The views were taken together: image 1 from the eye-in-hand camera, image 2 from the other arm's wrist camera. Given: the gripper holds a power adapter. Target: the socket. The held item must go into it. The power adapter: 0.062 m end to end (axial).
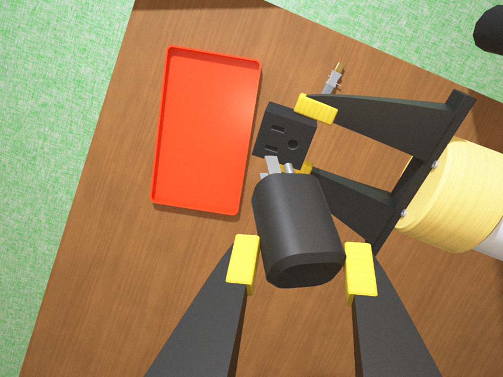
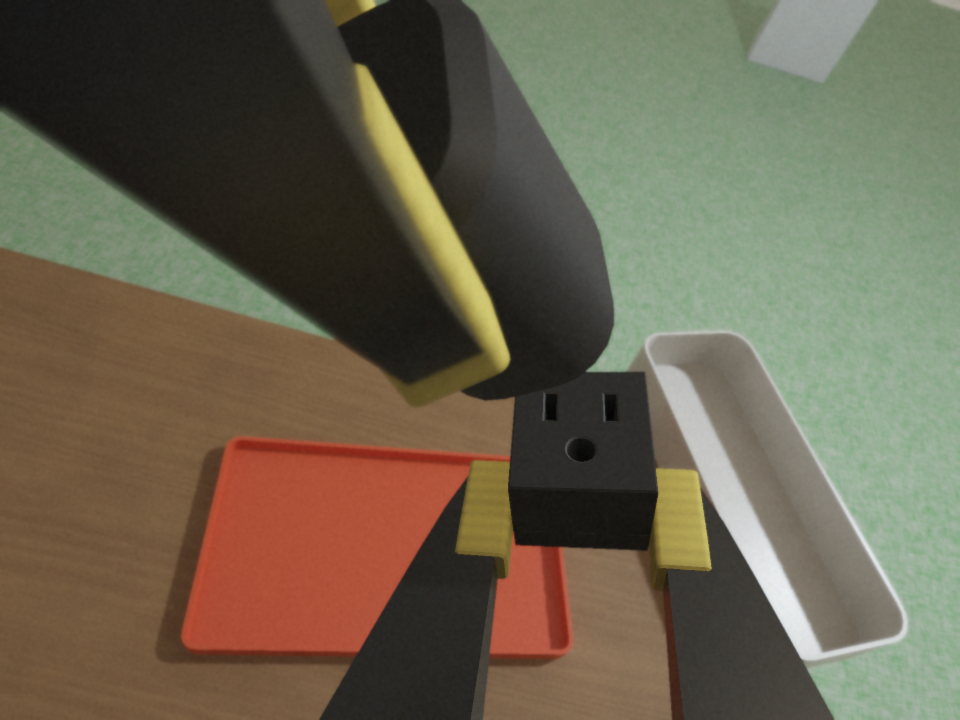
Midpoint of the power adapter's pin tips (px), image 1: (276, 165)
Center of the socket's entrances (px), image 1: (283, 141)
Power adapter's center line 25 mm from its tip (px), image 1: (287, 203)
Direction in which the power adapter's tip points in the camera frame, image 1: [-0.16, -0.77, 0.62]
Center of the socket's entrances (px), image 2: (580, 425)
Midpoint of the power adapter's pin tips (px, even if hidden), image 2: (557, 336)
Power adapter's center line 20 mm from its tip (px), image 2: (514, 292)
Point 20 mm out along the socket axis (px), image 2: (582, 359)
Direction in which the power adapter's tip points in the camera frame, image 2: [0.44, 0.30, 0.85]
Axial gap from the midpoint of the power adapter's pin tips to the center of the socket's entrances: 26.0 mm
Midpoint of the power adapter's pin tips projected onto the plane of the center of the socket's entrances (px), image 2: (559, 424)
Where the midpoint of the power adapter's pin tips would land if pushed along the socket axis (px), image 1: (280, 148)
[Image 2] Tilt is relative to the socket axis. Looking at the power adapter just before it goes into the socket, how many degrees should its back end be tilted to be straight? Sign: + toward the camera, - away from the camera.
-24°
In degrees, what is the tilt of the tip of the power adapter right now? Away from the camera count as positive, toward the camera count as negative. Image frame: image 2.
+24°
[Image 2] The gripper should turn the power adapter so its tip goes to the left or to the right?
So the tip goes to the left.
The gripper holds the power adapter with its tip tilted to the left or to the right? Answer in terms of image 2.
The tip is tilted to the right.
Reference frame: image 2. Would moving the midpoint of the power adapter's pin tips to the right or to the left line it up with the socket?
Right
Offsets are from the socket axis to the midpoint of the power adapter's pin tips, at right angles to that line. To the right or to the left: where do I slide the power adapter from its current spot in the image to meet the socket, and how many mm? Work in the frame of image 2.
To the right, 4.4 mm
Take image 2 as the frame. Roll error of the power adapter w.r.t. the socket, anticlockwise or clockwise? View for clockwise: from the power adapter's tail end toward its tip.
Anticlockwise
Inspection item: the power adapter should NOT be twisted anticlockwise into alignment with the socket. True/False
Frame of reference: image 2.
True
